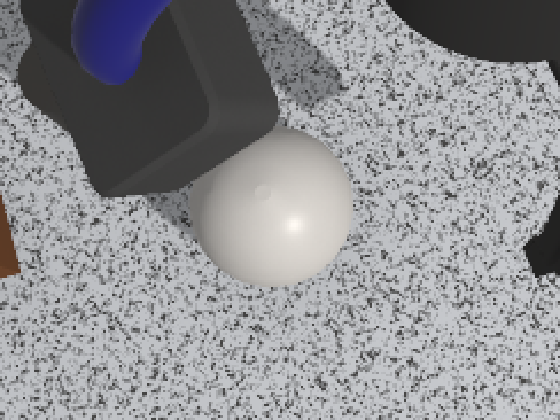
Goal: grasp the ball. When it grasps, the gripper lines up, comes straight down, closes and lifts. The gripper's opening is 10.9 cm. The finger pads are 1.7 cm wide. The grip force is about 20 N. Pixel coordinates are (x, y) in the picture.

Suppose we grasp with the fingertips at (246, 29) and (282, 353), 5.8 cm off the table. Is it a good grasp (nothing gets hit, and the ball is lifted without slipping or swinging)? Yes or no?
No
